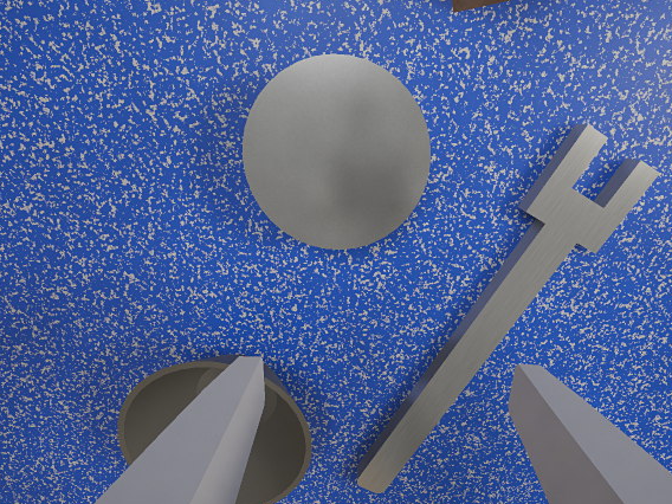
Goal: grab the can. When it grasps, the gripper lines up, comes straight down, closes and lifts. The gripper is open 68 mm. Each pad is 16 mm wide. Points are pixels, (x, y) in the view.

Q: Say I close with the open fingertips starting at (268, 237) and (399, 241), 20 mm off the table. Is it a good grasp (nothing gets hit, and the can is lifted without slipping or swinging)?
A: No
